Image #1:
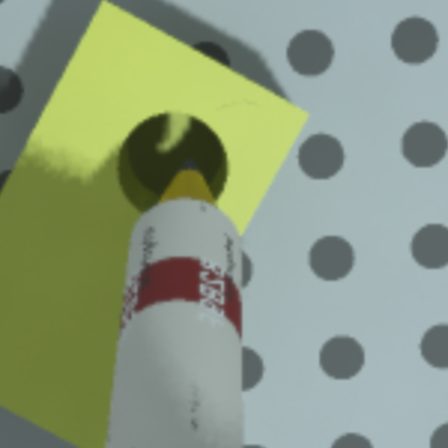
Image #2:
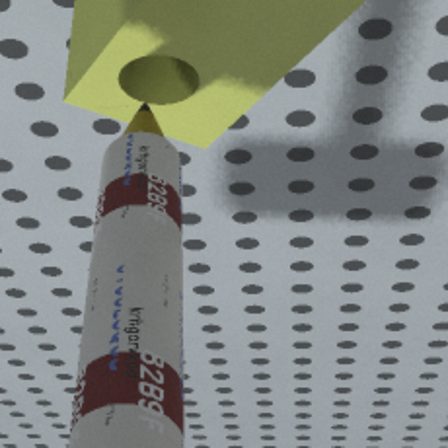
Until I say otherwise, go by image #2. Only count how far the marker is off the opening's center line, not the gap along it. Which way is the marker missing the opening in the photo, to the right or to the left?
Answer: It's missing it to the left.
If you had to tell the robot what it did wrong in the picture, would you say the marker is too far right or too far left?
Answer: I'd say it's too far left.
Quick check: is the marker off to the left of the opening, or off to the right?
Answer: It's off to the left.
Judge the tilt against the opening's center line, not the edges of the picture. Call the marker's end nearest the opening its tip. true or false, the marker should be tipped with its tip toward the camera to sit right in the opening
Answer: true
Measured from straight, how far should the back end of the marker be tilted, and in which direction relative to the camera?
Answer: 25°, away from the camera
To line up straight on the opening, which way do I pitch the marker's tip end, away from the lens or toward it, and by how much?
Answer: Toward the lens, 25°
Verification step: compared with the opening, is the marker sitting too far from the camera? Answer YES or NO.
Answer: YES
